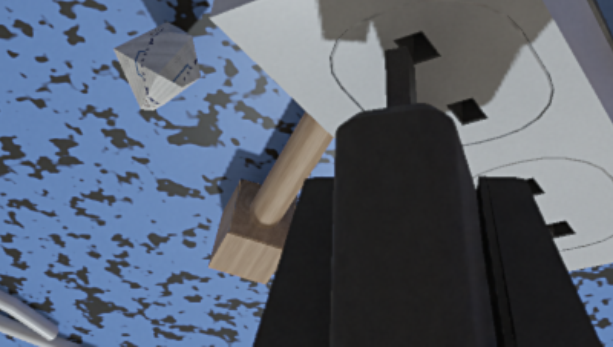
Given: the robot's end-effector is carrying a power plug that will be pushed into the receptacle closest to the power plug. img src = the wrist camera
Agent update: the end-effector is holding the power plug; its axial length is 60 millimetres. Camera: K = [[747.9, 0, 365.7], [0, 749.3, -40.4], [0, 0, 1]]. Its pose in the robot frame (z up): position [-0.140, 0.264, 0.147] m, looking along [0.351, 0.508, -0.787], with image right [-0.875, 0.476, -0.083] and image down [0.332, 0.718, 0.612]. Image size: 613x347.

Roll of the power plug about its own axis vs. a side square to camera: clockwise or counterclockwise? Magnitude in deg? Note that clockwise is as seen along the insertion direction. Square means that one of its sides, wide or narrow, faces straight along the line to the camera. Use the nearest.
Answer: 9.7° counterclockwise

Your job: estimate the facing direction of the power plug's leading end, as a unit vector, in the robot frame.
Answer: [0.00, -0.18, -0.98]

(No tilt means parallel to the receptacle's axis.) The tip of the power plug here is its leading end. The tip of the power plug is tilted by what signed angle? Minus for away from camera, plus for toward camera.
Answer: +2.8°

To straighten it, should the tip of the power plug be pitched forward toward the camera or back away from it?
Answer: The tip should be pitched back away from the camera.

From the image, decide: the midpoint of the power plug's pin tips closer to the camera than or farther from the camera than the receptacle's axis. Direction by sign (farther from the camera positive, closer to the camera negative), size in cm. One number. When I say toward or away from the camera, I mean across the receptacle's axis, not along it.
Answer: -0.08

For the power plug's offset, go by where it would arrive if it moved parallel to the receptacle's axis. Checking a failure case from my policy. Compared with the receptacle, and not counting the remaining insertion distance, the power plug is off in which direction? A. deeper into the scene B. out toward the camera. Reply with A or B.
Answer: B

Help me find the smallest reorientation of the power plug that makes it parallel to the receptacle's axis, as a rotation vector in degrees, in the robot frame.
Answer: [3, 0, 0]

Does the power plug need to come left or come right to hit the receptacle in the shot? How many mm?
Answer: Right, 5.8 mm

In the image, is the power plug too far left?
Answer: Yes

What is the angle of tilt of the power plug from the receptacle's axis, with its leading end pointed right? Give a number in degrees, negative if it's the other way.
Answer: -1.4

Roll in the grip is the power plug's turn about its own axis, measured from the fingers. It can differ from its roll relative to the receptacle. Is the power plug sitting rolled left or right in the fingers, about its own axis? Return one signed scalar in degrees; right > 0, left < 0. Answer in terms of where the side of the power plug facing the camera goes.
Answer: -14.1

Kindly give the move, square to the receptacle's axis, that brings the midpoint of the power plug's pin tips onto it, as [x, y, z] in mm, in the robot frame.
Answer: [-5.0, 3.1, -0.4]

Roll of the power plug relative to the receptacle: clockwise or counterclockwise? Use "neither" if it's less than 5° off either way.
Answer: Clockwise

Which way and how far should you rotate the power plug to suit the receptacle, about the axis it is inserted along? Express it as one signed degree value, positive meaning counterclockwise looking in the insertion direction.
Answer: +14.8°
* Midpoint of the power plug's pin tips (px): [412, 90]
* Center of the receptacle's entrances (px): [443, 81]
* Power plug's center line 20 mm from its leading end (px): [418, 194]
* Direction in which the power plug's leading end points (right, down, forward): [-0.01, -0.73, 0.68]
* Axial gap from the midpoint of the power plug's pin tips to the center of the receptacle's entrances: 0.24 cm
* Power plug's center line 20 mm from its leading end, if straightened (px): [415, 191]
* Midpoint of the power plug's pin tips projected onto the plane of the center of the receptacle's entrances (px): [412, 80]
